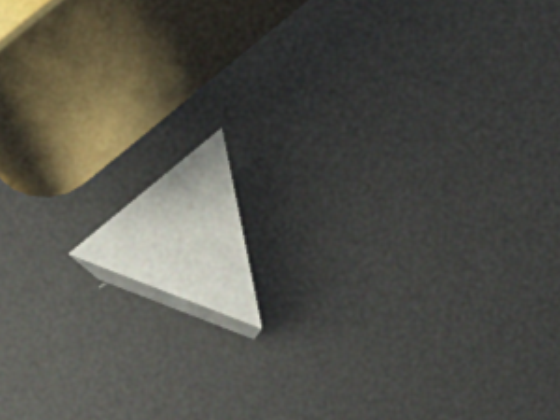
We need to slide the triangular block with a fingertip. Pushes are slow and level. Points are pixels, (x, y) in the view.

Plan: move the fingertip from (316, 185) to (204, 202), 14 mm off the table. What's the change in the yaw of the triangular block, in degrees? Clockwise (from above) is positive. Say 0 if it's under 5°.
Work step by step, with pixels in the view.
In the view, it goes mostly left.
The center of mass is at (188, 252).
The push's line passes above the center of mass.
Pushing left, above the center of mass, turns it counterclockwise.
Answer: -39
